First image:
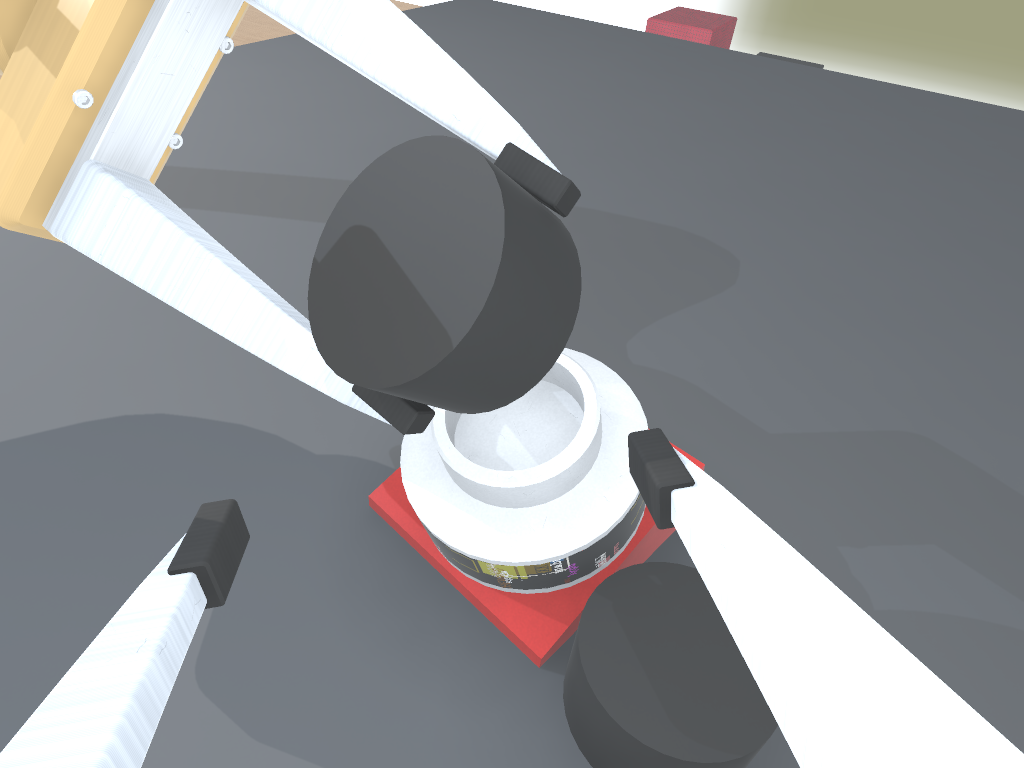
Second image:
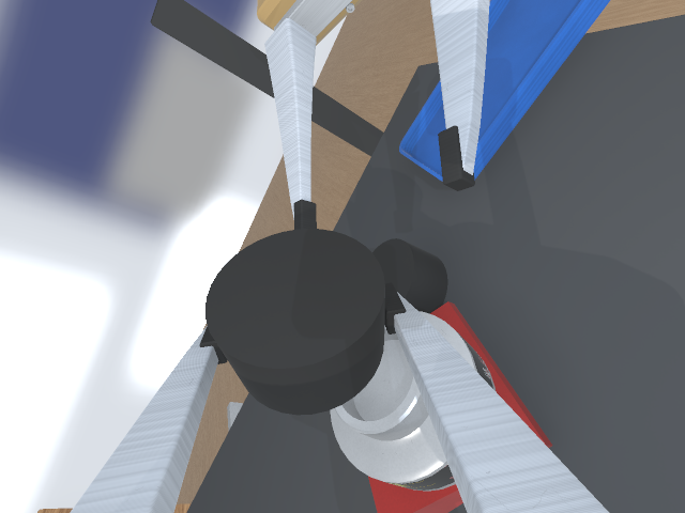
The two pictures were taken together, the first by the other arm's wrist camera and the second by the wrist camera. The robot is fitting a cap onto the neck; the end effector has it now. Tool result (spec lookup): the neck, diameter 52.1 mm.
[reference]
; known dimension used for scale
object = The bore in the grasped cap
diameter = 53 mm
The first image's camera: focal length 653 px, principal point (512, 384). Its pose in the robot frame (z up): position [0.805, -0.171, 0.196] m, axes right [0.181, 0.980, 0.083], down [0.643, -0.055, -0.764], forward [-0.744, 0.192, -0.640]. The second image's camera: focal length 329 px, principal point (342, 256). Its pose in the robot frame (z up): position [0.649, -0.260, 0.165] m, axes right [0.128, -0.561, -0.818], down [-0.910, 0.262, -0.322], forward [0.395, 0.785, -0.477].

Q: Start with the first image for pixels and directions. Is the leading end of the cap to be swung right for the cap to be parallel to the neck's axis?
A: no
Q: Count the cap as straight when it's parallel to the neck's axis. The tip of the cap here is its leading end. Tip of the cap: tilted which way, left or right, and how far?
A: 30° to the right
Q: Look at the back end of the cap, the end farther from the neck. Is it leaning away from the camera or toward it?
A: Toward it
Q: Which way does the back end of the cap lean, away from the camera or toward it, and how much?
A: Toward the camera, 14 degrees.
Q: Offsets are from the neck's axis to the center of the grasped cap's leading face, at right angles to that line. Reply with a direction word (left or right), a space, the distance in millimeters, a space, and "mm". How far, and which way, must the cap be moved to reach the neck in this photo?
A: right 1 mm
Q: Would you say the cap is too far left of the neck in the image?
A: Yes
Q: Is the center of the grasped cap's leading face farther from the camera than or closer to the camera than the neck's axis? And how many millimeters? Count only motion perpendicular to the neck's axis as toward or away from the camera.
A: 2 mm farther
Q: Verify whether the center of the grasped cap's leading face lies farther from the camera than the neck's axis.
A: yes
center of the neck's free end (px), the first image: (513, 408)
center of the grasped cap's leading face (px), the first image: (482, 303)
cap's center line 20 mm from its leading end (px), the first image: (430, 277)
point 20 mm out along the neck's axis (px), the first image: (503, 368)
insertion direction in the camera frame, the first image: [0.15, 0.59, 0.80]
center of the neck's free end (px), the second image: (372, 371)
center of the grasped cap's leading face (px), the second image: (310, 338)
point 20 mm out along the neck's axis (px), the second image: (347, 355)
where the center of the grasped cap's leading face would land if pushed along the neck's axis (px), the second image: (373, 376)
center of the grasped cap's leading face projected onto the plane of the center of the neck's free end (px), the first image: (508, 403)
